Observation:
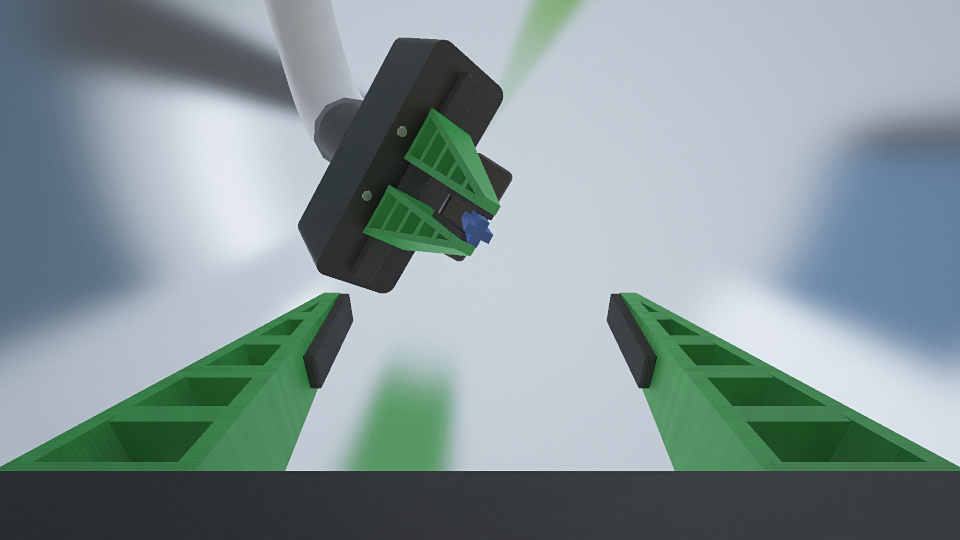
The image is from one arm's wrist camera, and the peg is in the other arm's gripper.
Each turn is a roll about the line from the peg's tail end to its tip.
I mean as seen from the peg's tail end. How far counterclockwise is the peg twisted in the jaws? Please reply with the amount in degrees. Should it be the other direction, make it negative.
-3
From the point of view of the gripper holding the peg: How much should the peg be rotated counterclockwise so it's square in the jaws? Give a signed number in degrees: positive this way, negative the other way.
3
